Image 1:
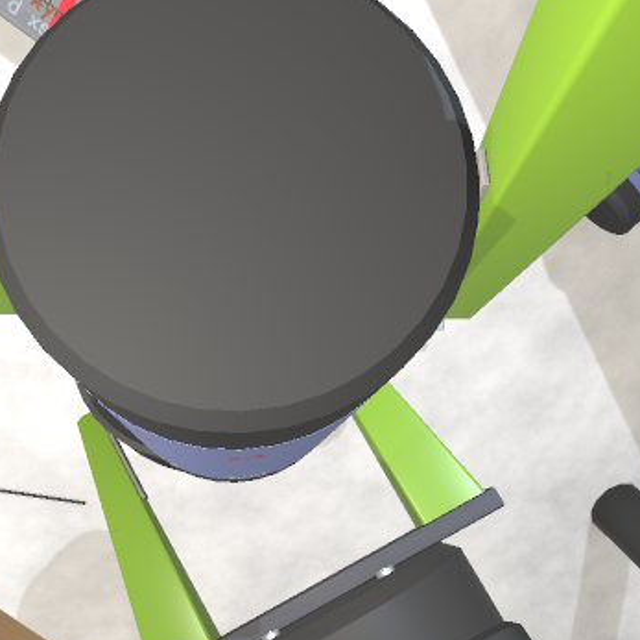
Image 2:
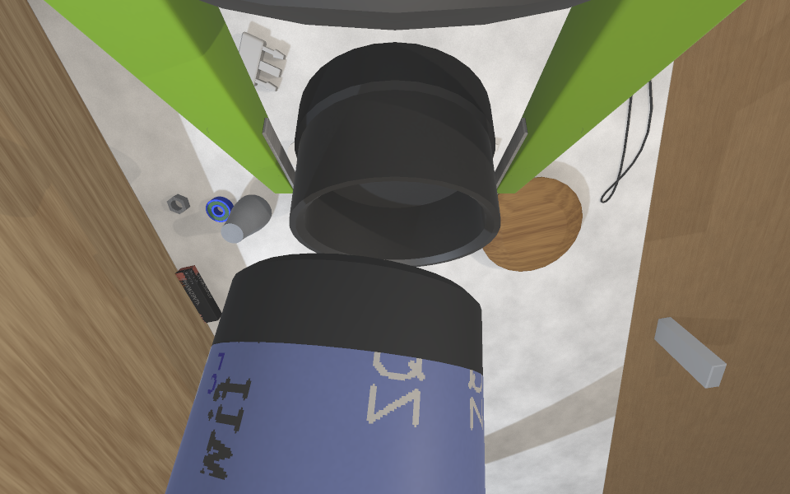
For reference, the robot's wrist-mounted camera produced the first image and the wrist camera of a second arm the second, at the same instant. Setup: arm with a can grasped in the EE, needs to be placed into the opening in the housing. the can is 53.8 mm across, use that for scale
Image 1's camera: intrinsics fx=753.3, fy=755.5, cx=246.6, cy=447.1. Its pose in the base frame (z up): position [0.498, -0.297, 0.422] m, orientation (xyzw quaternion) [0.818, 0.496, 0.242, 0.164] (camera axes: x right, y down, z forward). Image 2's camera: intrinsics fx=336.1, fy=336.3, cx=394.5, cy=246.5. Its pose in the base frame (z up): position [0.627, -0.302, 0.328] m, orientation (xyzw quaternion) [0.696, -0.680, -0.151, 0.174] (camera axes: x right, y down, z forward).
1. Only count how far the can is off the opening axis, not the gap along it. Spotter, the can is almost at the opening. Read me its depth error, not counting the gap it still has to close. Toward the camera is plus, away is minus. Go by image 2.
+17.8 mm
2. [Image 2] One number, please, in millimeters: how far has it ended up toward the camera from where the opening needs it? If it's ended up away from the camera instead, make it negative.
+17.8 mm
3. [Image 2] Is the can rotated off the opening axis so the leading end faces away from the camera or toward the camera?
Away
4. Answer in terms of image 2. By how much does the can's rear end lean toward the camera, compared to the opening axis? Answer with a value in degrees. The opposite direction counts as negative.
2
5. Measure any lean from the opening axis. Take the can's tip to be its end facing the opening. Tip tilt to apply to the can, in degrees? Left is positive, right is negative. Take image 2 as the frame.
+5°
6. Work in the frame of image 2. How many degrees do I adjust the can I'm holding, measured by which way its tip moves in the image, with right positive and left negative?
-5°
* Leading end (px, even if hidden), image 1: (231, 368)
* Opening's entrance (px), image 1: (182, 343)
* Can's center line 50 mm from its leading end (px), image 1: (231, 308)
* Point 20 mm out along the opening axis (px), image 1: (169, 324)
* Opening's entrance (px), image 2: (394, 235)
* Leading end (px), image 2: (360, 298)
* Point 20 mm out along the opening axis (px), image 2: (394, 299)
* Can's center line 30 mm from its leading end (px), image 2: (339, 449)
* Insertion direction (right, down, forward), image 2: [0.00, -0.92, 0.38]
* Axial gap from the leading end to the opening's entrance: 24.2 mm
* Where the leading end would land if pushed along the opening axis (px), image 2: (364, 205)
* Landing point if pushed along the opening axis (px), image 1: (240, 387)
